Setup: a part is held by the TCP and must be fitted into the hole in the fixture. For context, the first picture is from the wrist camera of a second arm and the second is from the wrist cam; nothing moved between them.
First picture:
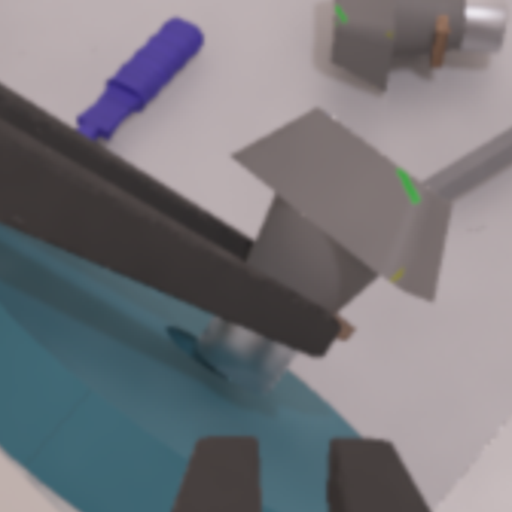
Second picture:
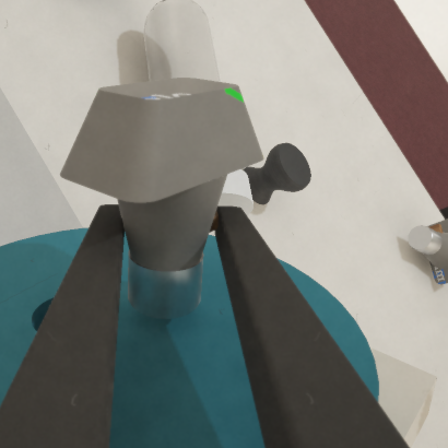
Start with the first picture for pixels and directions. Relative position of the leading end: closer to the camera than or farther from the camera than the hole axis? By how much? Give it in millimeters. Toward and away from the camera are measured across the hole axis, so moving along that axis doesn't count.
17.5 mm closer

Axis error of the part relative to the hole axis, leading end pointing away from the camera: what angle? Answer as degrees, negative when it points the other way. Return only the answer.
0

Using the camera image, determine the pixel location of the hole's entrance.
(204, 354)

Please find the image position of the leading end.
(231, 369)

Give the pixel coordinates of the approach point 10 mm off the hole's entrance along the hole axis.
(237, 309)

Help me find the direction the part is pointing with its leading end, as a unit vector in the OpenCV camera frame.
[-0.58, 0.79, 0.18]

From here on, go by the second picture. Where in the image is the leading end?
(164, 298)

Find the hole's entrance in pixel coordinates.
(73, 315)

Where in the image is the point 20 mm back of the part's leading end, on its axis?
(167, 206)

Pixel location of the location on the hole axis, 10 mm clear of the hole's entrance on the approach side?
(72, 271)

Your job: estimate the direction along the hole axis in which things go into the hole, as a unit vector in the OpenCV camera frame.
[-0.04, 0.95, 0.31]

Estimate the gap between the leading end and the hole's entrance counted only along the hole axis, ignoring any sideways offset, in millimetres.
4.5

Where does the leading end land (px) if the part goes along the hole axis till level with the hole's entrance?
(163, 318)

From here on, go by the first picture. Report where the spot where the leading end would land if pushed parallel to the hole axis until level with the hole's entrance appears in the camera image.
(215, 390)

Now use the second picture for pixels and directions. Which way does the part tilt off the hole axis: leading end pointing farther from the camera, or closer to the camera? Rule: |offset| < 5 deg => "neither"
neither

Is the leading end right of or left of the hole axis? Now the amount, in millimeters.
18.2 mm right

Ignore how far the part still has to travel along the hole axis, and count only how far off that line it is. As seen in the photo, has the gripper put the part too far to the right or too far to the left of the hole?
It has put it too far to the right.
